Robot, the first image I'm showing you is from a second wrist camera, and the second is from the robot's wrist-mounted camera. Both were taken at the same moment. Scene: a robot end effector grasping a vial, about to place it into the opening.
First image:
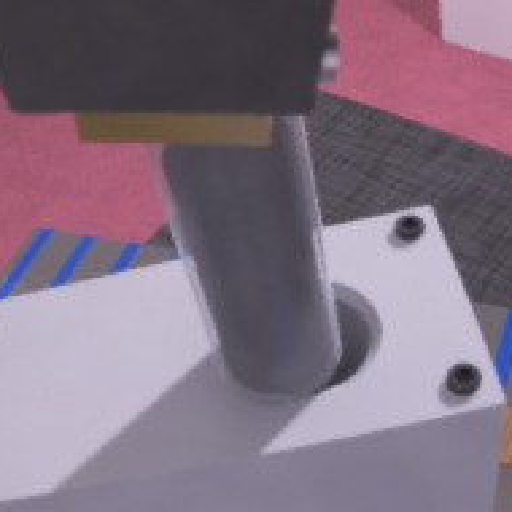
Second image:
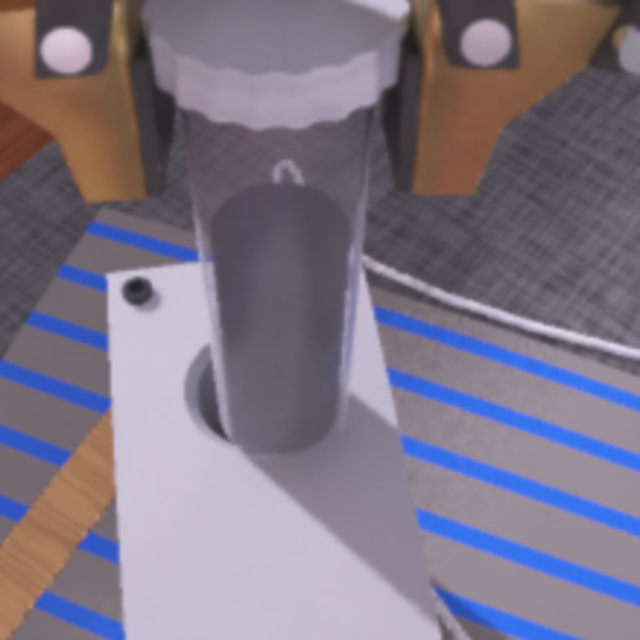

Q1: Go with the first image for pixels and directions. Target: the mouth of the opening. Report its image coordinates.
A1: [307, 335]

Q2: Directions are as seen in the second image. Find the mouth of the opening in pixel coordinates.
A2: [259, 386]

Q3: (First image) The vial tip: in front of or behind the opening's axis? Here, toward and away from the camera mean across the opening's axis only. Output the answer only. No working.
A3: In front

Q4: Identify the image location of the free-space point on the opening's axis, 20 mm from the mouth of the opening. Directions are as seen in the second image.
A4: [255, 317]

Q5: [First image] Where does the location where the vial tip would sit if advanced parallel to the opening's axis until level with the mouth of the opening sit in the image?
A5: [279, 356]

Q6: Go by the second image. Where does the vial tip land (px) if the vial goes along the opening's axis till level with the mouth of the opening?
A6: [283, 411]

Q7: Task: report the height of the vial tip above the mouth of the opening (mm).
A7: 0.2

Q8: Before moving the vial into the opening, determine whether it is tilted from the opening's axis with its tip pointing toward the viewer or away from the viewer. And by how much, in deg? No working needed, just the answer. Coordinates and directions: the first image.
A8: 0.0 degrees

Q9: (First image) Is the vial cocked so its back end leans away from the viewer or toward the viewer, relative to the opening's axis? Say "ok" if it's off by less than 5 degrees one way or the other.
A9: ok

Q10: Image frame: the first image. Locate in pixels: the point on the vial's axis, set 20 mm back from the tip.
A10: [259, 275]

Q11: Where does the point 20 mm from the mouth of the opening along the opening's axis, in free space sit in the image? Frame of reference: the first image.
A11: [290, 253]

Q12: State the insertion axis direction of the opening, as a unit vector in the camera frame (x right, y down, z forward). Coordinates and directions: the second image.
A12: [0.04, 0.47, 0.88]

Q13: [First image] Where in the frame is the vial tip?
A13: [279, 356]

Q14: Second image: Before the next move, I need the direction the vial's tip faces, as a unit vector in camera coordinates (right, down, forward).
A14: [0.04, 0.47, 0.88]

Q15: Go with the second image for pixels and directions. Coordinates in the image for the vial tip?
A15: [283, 411]

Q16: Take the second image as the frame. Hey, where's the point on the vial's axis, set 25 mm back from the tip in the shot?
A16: [282, 323]
